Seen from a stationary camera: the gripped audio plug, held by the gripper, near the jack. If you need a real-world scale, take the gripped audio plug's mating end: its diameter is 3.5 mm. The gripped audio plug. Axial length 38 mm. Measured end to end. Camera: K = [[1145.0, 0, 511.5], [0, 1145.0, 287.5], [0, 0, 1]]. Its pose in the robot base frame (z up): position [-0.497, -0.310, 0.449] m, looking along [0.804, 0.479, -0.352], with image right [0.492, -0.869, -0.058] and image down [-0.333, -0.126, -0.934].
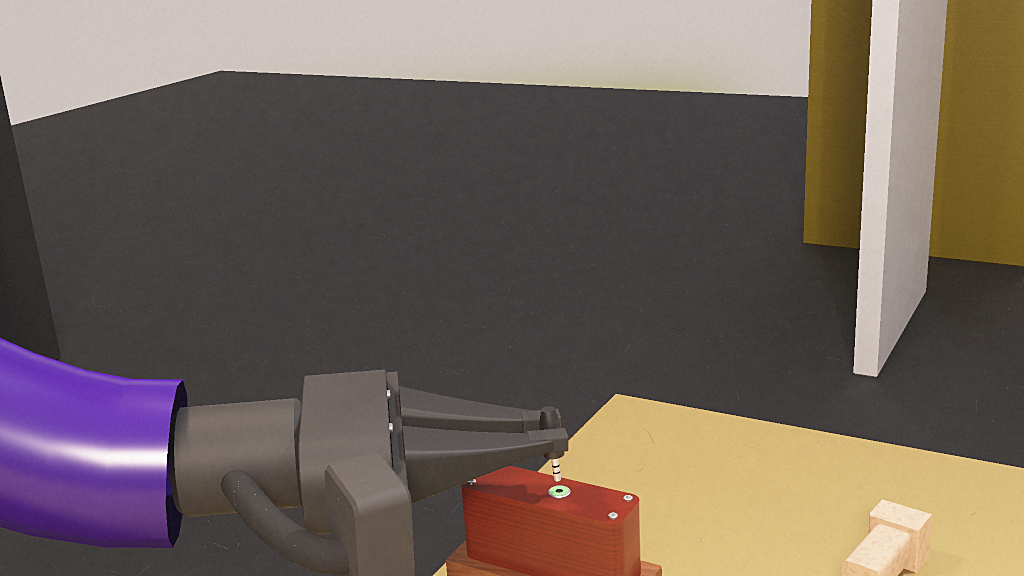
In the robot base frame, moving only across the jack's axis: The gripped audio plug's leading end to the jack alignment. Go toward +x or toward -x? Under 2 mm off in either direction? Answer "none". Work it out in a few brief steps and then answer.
Move to the right ≈ 0.4 mm, along [0.48, -0.88, 0.00]
Move away from the viewer ≈ 0.3 mm, along [0.88, 0.48, 0.00]
x: 0.4 × 0.48 + 0.3 × 0.88 = 0.5 mm
Answer: none

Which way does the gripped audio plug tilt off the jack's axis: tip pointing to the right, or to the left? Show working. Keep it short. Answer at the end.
Tip at [557, 480]
30 mm back along its center line: [550, 424]
If it were straight, that would be at [555, 424]
The difference has a component of 5.0 px to the left
At about 2.1 px/mm, that's 5.0 / 2.1 = 2.4 mm
Its upper end leans asin(2.4 / 30) = 5° that way, so its tip points to the right
Answer: Right

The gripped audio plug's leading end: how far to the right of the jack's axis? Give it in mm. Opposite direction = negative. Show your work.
Tip at [557, 480], jack at [559, 490]
Gap along the axis ≈ 6.1 mm
Pushed straight in, it lands at [558, 491]
Its miss has a component of 0.8 px to the left
Scale that way ≈ 2.06 px/mm
Offset = 0.8 / 2.06 = 0.4 mm
Answer: -0.4

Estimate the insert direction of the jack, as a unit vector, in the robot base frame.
[0.00, 0.00, -1.00]

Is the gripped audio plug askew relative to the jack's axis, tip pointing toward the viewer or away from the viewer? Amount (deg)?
2 deg toward

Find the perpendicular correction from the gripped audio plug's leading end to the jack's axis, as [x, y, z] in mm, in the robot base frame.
[0.4, -0.2, 0.0]

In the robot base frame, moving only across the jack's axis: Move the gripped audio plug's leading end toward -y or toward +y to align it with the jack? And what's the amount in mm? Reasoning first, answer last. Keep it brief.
Move to the right ≈ 0.4 mm, along [0.48, -0.88, 0.00]
Move away from the viewer ≈ 0.3 mm, along [0.88, 0.48, 0.00]
y: 0.4 × -0.88 + 0.3 × 0.48 = -0.2 mm
Answer: 0.2 mm -y
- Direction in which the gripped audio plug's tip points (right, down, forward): [0.14, 0.94, 0.32]
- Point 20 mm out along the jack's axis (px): [557, 454]
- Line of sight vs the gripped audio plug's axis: 62 deg
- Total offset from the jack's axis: 0.5 mm
